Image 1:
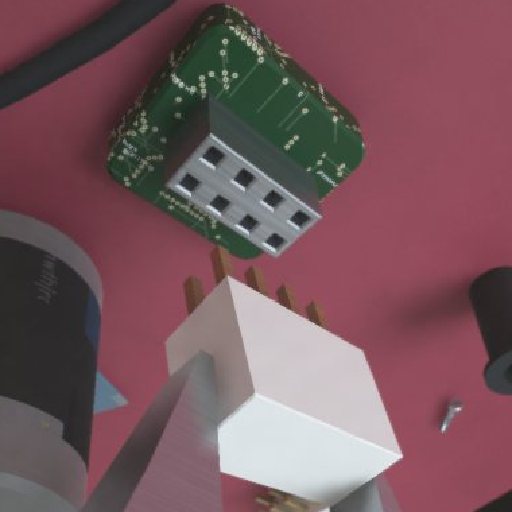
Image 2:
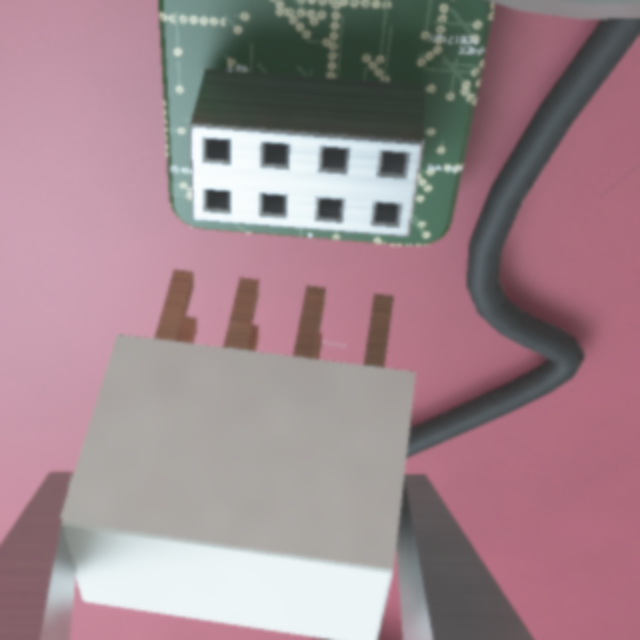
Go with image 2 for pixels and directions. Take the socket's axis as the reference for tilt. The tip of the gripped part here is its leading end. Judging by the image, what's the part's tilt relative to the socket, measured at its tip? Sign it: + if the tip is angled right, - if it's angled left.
3°
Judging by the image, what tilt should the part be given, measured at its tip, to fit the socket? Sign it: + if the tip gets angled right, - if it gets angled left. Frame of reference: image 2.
-3°
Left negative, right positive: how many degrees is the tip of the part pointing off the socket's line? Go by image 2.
3°
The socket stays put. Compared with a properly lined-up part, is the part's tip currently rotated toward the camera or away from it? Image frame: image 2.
The tip is rotated 7° toward the camera.
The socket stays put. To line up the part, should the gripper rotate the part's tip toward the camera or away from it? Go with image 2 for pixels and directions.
Rotate the tip 7° away from the camera.
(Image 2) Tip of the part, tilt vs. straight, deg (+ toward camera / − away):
7°
